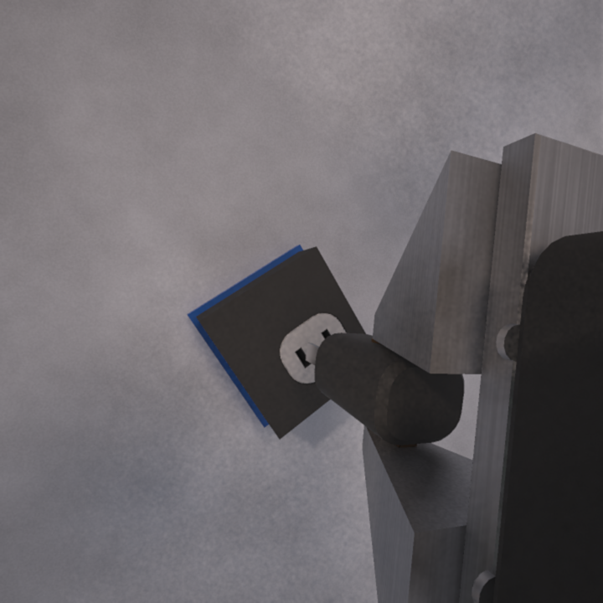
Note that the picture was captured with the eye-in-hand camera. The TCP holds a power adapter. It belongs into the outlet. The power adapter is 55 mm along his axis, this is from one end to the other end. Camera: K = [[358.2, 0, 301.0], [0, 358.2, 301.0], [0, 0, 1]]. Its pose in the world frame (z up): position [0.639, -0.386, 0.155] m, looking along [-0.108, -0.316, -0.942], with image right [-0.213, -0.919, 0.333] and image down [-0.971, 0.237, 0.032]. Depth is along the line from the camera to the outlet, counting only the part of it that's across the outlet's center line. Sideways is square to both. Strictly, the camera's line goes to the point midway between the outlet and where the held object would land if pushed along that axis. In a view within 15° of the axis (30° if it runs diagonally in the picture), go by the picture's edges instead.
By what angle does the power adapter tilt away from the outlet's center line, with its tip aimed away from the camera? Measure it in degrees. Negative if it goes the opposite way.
-2

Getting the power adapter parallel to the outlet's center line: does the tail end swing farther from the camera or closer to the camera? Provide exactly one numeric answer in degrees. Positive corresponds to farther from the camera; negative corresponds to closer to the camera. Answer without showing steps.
-2

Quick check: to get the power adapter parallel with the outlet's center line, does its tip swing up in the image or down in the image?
Down

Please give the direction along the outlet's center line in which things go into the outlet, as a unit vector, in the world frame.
[0.00, 0.00, -1.00]

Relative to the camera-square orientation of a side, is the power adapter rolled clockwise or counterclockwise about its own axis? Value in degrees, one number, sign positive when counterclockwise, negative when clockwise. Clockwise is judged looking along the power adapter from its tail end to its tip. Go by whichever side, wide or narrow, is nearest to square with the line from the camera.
22

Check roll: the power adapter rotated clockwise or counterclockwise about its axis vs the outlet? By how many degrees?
Clockwise, 38 degrees

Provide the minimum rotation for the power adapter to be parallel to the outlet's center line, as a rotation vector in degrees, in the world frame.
[-1, 3, 0]

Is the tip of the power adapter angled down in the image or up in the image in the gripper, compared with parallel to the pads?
Up

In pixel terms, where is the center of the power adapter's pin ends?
(324, 351)

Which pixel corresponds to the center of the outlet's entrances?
(316, 348)

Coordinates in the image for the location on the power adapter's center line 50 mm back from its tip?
(412, 395)

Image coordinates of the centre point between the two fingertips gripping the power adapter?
(375, 380)

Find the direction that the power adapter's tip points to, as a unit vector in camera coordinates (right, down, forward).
[-0.36, -0.08, 0.93]

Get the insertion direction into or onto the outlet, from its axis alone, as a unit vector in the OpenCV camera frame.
[-0.33, -0.03, 0.94]

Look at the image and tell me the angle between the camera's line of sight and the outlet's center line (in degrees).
24 degrees

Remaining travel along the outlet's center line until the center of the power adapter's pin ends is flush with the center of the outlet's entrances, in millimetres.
8.1 mm

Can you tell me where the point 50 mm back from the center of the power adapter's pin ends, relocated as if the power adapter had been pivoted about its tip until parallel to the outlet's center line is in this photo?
(407, 386)
